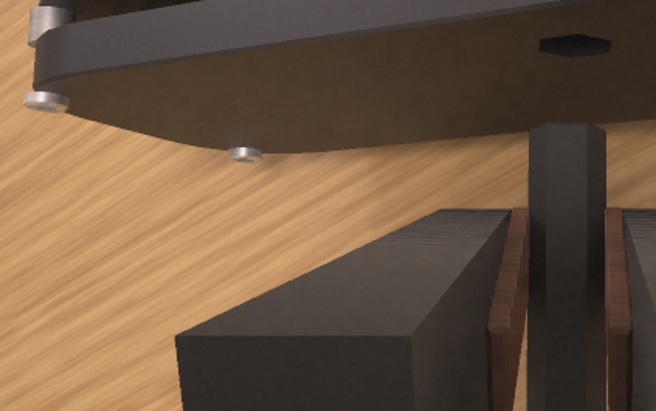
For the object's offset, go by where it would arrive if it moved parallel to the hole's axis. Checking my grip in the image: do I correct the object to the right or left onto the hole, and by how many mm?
Right, 1 mm
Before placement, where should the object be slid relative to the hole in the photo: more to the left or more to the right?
It should be slid more to the right.
